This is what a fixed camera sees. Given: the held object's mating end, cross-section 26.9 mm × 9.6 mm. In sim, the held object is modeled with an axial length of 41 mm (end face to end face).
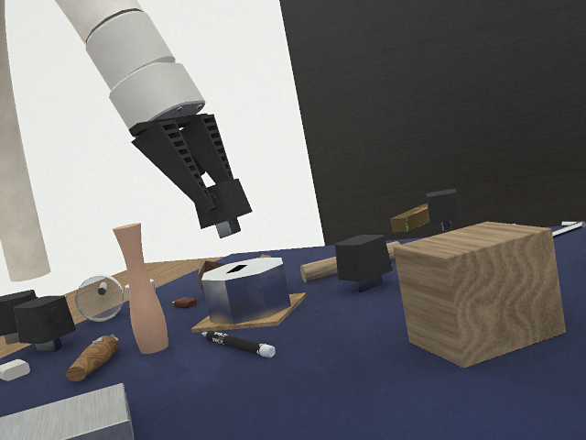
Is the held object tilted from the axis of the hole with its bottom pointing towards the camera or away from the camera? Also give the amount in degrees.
6° towards
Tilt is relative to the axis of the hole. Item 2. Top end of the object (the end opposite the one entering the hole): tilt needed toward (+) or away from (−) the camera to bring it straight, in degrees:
6°
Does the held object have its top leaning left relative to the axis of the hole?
yes
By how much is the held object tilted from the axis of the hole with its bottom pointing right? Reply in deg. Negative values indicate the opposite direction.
7
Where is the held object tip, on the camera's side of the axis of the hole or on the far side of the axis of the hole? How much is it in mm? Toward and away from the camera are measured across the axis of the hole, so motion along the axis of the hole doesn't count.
Unclear from this view: probably between 7.0 mm to the camera's side and 11.0 mm to the far side. A closer look or another angle would help.
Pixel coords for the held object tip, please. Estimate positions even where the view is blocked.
[231, 234]
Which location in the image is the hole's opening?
[237, 268]
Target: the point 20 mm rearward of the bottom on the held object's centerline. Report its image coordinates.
[223, 210]
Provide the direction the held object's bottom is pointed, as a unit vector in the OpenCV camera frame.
[0.32, 0.95, 0.05]
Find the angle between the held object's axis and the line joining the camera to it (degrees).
88
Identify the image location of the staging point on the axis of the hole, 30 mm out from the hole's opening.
[230, 232]
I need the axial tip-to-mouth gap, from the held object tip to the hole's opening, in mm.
28.8
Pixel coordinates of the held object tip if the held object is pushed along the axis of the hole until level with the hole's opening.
[239, 269]
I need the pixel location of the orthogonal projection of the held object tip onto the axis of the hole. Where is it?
[230, 233]
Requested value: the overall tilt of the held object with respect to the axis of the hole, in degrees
9
